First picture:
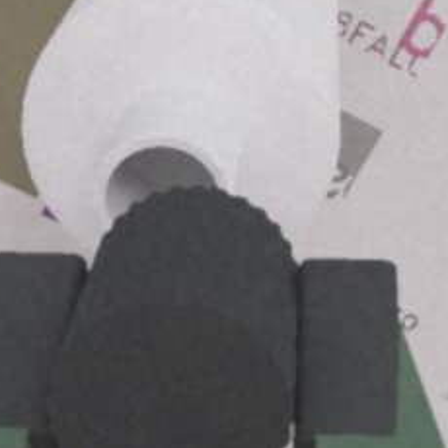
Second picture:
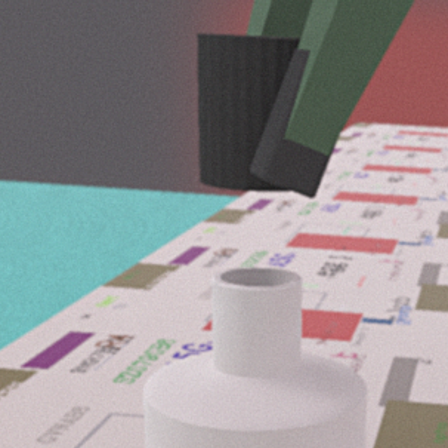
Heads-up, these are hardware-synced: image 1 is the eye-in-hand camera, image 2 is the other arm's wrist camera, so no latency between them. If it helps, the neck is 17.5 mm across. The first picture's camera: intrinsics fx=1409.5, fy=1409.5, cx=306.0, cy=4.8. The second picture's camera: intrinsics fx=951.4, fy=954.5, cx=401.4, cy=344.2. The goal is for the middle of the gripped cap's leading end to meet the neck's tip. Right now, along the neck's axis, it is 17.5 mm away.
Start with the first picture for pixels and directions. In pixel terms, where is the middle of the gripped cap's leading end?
(196, 281)

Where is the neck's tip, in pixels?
(162, 200)

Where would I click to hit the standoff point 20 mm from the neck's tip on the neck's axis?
(141, 273)

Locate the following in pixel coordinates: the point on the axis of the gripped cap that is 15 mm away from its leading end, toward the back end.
(182, 348)

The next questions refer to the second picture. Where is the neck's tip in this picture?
(257, 277)

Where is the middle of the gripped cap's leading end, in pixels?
(260, 182)

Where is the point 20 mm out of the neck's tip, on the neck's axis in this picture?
(257, 173)

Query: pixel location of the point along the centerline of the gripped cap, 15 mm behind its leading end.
(261, 103)

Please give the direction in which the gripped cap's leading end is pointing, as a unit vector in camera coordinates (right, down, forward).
[-0.05, 0.95, 0.31]

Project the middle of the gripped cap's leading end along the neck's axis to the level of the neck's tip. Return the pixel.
(260, 269)

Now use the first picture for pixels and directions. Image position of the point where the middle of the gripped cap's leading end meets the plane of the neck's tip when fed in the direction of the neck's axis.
(208, 216)

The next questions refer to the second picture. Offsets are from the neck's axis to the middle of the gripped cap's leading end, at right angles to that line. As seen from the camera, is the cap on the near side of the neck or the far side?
far
